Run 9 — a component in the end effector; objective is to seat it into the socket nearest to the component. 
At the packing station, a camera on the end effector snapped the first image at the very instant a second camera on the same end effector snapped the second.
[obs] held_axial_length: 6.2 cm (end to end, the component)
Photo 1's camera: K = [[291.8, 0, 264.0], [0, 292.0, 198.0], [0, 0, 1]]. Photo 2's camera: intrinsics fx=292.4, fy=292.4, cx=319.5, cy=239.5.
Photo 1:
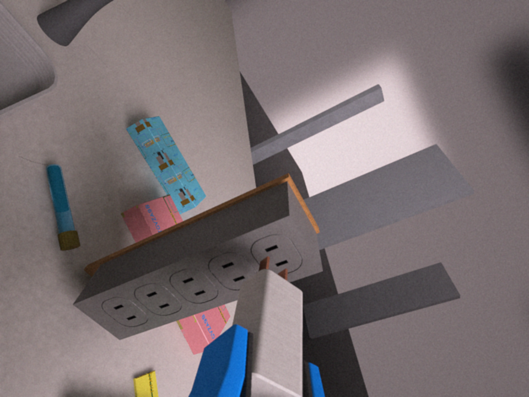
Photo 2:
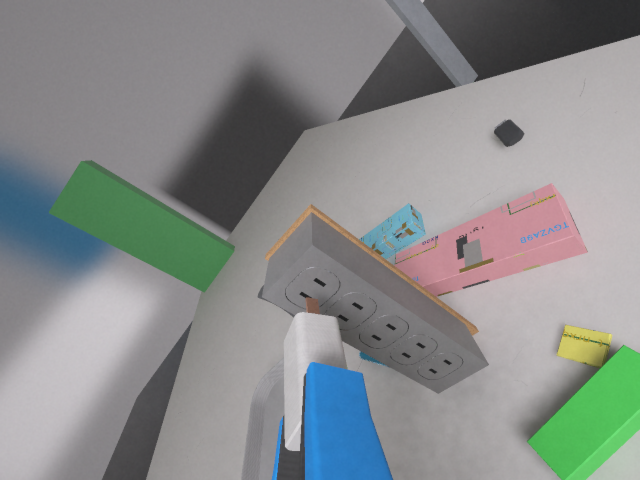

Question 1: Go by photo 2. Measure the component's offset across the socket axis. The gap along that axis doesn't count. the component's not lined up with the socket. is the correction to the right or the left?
to the right

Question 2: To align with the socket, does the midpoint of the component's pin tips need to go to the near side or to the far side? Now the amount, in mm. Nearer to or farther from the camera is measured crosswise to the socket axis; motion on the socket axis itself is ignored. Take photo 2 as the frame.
3 mm to the near side

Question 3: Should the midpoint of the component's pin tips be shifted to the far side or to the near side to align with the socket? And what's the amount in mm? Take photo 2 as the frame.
3 mm to the near side
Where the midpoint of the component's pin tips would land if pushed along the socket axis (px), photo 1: (274, 251)
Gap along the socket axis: 11 mm

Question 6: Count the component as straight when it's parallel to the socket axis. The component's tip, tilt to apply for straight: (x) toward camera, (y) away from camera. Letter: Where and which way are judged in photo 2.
y

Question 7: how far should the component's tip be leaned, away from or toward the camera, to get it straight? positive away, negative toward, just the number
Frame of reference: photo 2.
+3°

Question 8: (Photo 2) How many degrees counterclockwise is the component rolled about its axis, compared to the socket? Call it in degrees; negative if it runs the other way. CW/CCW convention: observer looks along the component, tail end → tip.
21
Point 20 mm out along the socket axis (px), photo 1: (276, 283)
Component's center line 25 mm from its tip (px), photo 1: (269, 306)
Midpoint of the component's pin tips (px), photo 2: (307, 306)

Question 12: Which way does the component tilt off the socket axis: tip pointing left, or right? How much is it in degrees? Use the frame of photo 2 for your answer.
4° left

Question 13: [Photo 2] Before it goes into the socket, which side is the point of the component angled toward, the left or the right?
It's angled toward the left.
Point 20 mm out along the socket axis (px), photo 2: (313, 316)
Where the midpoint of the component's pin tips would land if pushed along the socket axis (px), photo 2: (307, 293)

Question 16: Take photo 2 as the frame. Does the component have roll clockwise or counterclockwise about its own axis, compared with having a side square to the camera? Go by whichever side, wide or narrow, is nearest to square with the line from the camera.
Clockwise
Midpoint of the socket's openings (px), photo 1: (276, 256)
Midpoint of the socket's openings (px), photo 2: (312, 289)
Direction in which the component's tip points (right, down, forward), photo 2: [-0.11, -0.57, 0.81]
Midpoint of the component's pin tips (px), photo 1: (274, 265)
